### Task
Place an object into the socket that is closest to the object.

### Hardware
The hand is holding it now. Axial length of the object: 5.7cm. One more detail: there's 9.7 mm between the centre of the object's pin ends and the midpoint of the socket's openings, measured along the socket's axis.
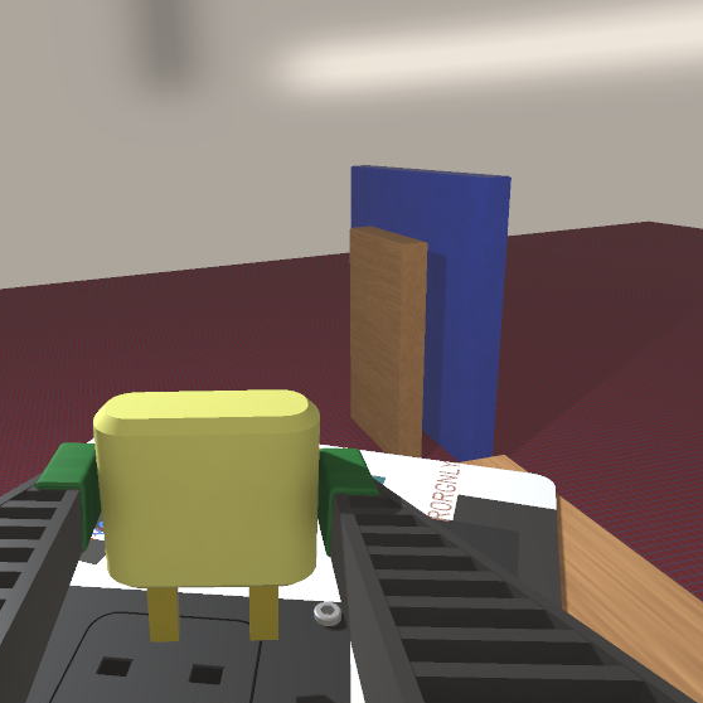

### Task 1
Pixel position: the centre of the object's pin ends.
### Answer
(214, 635)
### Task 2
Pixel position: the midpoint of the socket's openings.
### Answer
(160, 670)
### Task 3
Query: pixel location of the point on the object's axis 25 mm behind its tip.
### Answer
(211, 541)
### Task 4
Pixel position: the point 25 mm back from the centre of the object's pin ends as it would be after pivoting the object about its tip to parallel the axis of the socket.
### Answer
(206, 540)
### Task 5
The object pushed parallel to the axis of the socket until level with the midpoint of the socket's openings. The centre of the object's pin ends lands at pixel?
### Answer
(217, 670)
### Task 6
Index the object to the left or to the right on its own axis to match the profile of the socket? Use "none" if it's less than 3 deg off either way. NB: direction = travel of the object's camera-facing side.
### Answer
Left
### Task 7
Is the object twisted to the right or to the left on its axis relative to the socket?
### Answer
Right
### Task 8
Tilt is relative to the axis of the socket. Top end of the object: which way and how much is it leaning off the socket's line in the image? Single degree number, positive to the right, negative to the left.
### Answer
2°
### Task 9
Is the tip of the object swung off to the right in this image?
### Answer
No.
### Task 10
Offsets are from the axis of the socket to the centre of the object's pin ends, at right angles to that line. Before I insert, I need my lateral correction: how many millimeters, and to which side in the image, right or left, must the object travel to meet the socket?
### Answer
13.1 mm, left
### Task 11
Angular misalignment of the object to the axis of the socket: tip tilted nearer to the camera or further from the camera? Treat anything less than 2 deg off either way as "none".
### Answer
none
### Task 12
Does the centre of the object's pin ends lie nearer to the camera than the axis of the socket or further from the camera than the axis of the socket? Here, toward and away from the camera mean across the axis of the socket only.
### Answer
Nearer
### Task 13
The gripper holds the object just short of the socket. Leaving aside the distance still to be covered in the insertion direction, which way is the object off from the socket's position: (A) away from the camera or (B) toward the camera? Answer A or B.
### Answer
B
